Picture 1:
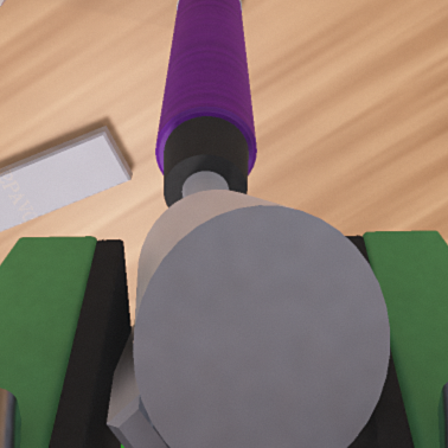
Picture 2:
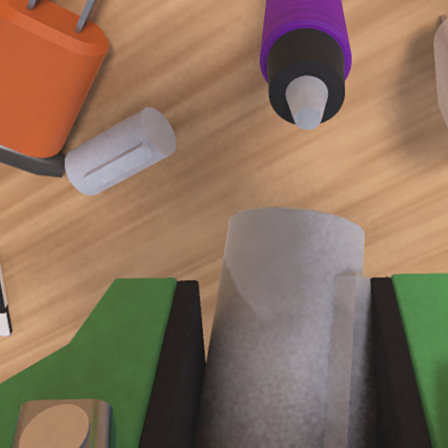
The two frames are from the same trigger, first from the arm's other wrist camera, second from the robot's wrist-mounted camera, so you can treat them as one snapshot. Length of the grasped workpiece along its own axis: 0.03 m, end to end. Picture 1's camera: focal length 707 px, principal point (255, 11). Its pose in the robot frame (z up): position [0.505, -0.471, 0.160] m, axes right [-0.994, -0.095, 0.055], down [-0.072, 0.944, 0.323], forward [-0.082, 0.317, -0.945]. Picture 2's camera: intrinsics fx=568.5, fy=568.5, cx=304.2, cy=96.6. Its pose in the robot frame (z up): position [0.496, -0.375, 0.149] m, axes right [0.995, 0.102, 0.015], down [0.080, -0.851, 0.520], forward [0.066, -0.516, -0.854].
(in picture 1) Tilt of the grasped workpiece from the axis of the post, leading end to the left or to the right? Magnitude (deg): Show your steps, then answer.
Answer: Leading end at (216, 269)
20 mm back along its center line: (243, 308)
If it were straight, that would be at (217, 446)
The difference has a component of 24.5 px to the right
At about 13.3 px/mm, that's 24.5 / 13.3 = 1.8 mm
Its rear end leans asin(1.8 / 20) = 5° that way, so its leading end points to the left
=> left, 5°

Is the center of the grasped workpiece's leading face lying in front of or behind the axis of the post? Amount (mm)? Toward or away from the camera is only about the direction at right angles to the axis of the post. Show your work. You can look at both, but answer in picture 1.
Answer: Picture 1: leading end at (216, 269), post at (204, 220)
Picture 2: leading end at (297, 226), post at (307, 118)
Let g be the gap along the axis, d the offset away from picture 1's camera, and s the offset to the right in picture 1
s ≈ 1.4 mm
In picture 1 it looks 4.8 mm out along the axis: 0.58 g + 0.82 d - 0.01 s = 4.8
In picture 2 it looks 12.7 mm out along the axis: 0.55 g - 0.83 d - 0.06 s = 12.7
Solving: g = 15.5 mm, d = -5.1 mm
=> in front, 5.1 mm

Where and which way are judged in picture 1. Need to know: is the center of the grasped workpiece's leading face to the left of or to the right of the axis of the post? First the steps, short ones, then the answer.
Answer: Leading end at (216, 269), post at (204, 220)
Gap along the axis ≈ 15.6 mm
Pushed straight on, it lands at (216, 185)
Its miss has a component of 11.0 px to the right
Scale that way ≈ 8.07 px/mm
Offset = 11.0 / 8.07 = 1.4 mm
=> right

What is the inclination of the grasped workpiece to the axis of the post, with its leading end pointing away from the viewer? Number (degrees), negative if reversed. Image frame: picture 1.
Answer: 31
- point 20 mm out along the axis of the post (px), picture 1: (202, 342)
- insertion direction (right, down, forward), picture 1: [-0.05, -0.32, 0.94]
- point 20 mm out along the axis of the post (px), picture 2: (311, 221)
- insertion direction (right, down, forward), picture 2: [-0.01, -0.52, 0.85]
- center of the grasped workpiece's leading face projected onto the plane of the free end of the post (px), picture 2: (296, 148)

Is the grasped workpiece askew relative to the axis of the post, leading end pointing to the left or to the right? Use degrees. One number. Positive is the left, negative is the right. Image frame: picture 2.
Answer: -7

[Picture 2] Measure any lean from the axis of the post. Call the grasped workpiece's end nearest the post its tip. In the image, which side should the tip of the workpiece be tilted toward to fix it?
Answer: Left
